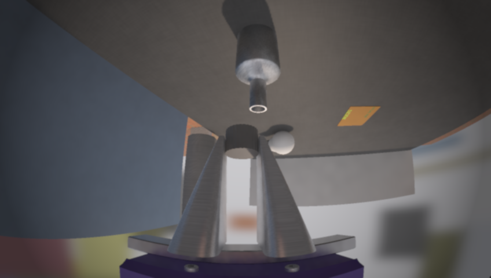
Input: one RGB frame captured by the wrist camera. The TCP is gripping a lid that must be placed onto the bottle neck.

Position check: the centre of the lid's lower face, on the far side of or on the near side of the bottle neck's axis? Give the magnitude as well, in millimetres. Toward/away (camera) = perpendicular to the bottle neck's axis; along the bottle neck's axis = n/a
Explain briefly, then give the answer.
Leading end at [241, 131], bottle neck at [258, 109]
Gap along the axis ≈ 19.4 mm
Pushed straight on, it lands at [243, 97]
Its miss has a component of 11.5 px to the near side
Scale that way ≈ 0.77 px/mm
Offset = 11.5 / 0.77 = 14.9 mm
Final answer: near side, 14.9 mm

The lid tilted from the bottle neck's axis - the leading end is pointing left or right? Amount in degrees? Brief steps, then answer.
Leading end at [241, 131]
10 mm back along its center line: [241, 150]
If it were straight, that would be at [241, 151]
The difference has a component of 0.8 px right
At about 2.08 px/mm, that's 0.8 / 2.08 = 0.4 mm
Its back end leans asin(0.4 / 10) = 2° that way, so its leading end points left
Final answer: left, 2 deg

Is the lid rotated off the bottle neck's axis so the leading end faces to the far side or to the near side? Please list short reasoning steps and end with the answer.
If it were straight, the lid would be seen about 73° from end-on
It's seen about 63° from end-on
Its back end leans 73 - 63 = 10° to the near side, so its leading end points to the far side
Final answer: far side

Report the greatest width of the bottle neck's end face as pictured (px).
18 px

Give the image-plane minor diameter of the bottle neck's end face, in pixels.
7 px

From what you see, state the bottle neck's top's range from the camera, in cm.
11.0 cm

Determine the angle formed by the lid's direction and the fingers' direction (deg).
0 deg

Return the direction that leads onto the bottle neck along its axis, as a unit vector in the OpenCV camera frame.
[0.03, -0.96, 0.27]
